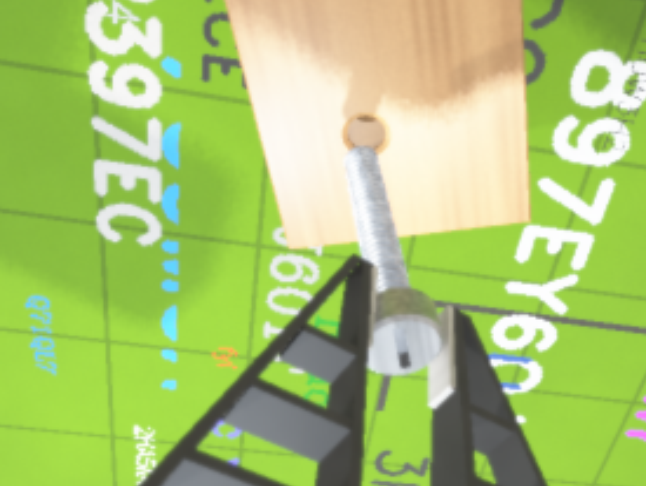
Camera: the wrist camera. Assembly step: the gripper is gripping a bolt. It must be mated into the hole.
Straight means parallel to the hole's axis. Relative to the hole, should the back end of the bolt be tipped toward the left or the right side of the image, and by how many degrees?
Toward the left side, 8 degrees

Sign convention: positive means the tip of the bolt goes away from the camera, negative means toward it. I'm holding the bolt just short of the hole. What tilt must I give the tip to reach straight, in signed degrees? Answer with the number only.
5

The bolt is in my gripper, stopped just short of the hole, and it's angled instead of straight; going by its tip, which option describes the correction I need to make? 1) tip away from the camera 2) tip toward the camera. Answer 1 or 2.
1

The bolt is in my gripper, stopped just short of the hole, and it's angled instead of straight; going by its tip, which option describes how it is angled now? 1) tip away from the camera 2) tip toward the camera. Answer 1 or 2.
2

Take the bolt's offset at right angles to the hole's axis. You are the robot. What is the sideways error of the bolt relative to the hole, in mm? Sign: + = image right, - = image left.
-0.8 mm

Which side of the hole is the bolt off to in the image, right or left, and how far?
Left, 0.8 mm

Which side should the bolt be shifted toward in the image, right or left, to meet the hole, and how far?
Right, 0.8 mm
